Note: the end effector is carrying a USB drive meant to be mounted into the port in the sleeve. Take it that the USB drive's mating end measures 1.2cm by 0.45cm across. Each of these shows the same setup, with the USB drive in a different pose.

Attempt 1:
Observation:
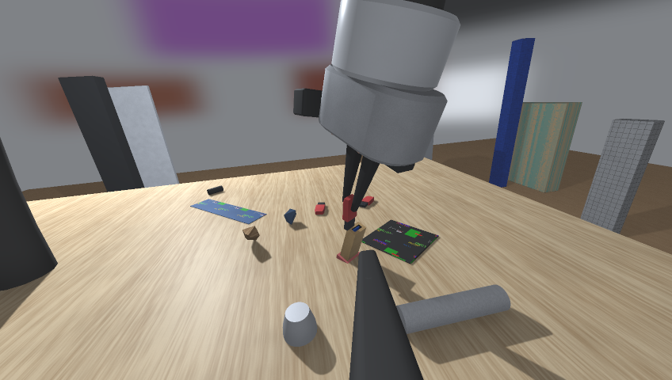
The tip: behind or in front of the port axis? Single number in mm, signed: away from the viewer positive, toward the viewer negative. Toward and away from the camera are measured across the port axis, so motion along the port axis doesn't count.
-3
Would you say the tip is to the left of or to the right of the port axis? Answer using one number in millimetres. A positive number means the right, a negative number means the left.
-8
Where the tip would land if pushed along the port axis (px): (349, 228)
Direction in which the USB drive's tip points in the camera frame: [0.00, 0.87, 0.50]

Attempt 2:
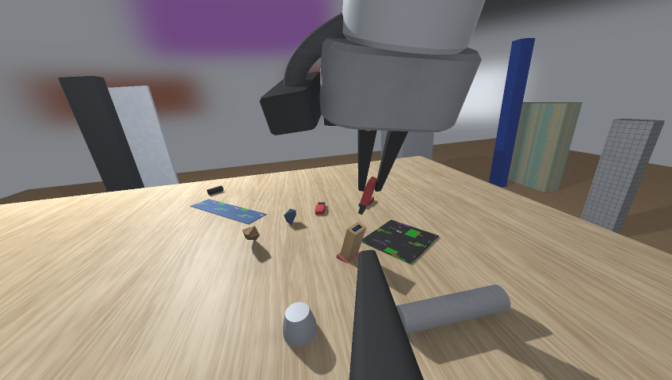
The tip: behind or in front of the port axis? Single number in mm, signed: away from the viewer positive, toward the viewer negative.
-2
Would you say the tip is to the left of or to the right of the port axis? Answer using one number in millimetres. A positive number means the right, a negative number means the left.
0
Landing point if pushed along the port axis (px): (356, 229)
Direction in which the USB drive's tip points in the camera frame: [-0.21, 0.82, 0.53]

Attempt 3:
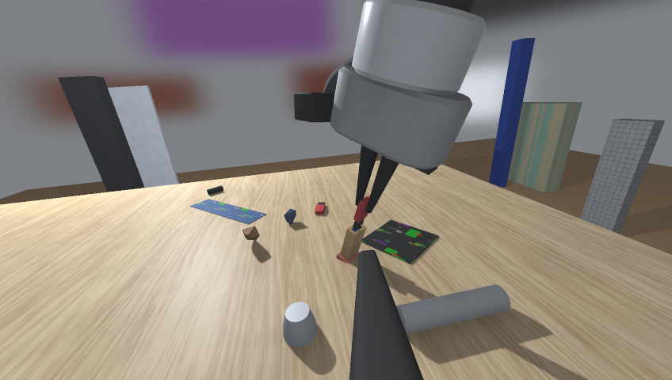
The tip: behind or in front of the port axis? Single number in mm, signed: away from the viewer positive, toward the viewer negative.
2
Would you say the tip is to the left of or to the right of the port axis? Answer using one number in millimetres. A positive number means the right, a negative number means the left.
0
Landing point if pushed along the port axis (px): (357, 227)
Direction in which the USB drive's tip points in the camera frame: [-0.16, 0.76, 0.63]

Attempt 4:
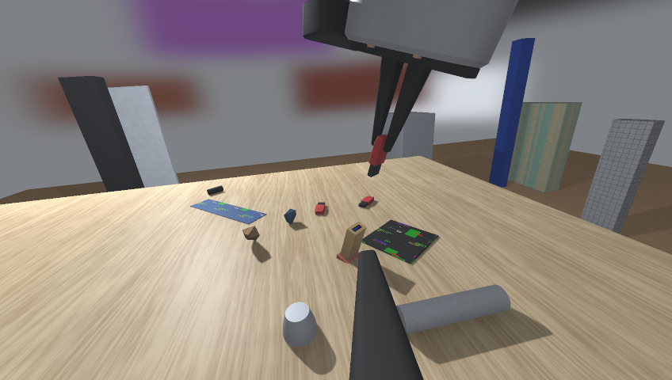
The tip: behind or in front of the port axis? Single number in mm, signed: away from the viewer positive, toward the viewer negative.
0
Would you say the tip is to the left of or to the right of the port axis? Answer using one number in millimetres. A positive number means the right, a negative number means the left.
0
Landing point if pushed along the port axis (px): (356, 228)
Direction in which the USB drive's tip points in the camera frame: [-0.17, 0.82, 0.54]
